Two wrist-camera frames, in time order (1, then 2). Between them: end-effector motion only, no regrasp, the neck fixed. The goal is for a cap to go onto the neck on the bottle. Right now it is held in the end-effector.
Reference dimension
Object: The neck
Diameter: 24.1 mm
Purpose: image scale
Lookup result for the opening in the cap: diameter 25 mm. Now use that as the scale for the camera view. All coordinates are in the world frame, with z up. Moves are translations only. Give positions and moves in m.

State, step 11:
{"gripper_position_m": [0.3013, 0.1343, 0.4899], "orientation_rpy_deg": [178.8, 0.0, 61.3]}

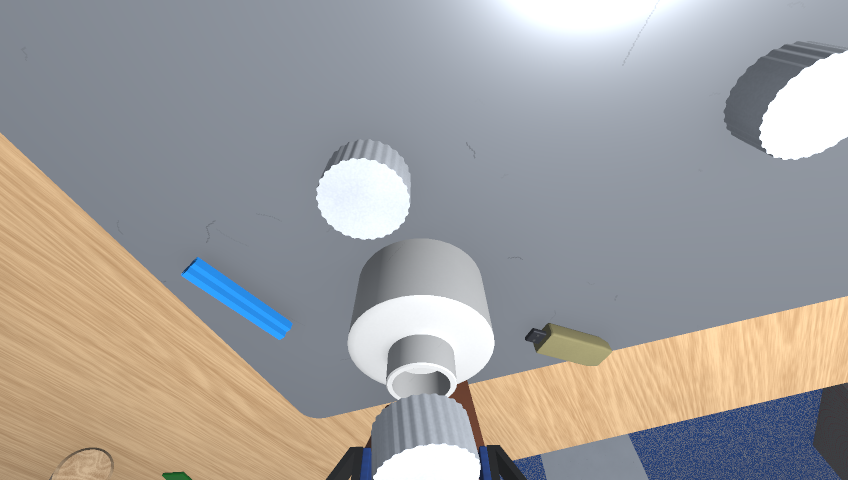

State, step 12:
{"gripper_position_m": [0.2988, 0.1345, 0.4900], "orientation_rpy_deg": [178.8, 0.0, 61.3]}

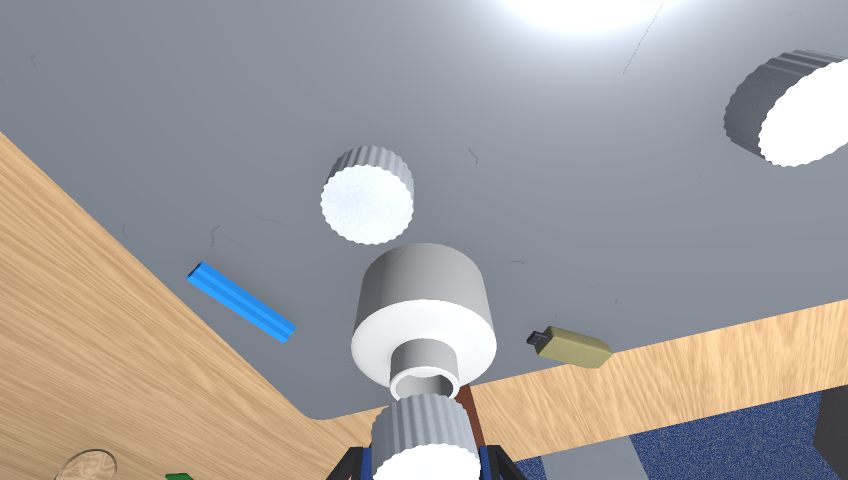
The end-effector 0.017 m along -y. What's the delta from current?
[0.0000, -0.0170, 0.0000]

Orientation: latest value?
[178.8, 0.0, 61.3]
